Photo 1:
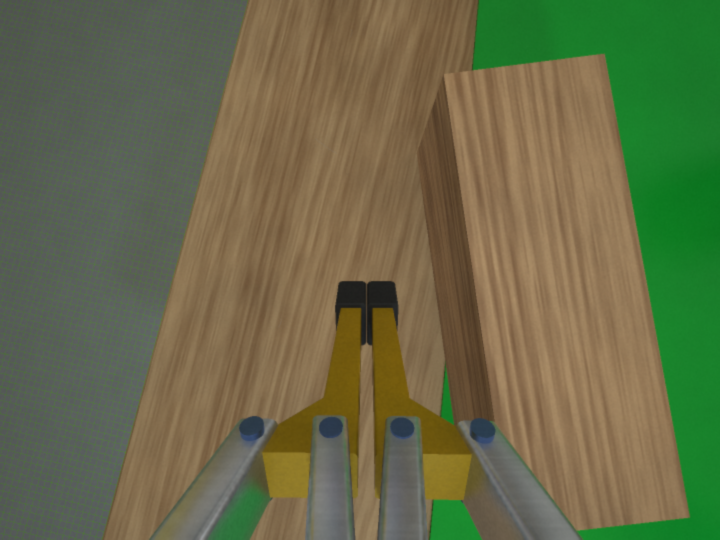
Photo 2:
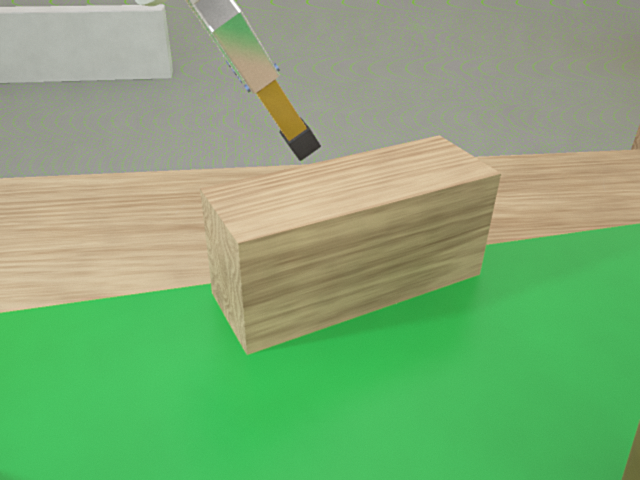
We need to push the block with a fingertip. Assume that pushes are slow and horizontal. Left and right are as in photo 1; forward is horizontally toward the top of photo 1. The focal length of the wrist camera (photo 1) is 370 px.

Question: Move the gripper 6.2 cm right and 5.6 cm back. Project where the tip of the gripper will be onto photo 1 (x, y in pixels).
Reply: (549, 468)

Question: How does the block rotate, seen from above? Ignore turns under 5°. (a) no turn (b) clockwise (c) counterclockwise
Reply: c

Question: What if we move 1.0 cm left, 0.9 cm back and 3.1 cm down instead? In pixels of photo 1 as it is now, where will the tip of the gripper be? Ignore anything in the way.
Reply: (344, 320)

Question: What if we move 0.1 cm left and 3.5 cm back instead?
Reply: (363, 401)
